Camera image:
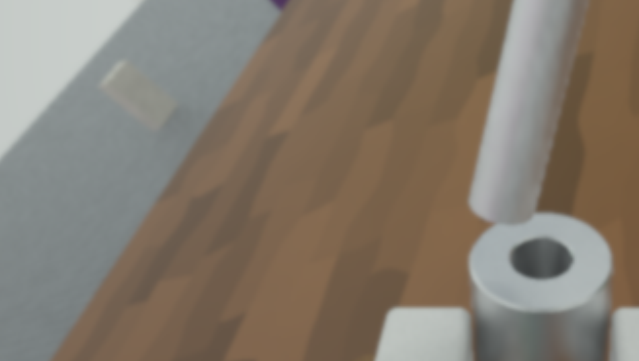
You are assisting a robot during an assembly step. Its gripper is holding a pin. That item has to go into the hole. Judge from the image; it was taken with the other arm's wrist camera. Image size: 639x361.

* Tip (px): (501,205)
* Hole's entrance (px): (541,256)
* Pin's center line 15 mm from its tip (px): (525,107)
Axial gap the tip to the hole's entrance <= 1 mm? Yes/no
No
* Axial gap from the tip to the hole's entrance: 13.1 mm
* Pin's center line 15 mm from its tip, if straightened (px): (499,110)
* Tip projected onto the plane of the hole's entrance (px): (503,280)
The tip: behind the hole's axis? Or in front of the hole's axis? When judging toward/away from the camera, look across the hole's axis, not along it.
In front
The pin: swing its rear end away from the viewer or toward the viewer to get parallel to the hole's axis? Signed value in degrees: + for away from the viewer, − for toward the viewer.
-6
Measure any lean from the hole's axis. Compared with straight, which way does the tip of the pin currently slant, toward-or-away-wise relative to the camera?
Toward the camera
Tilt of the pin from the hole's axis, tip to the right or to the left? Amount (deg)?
13 degrees left
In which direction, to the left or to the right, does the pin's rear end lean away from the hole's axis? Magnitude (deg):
13 degrees right
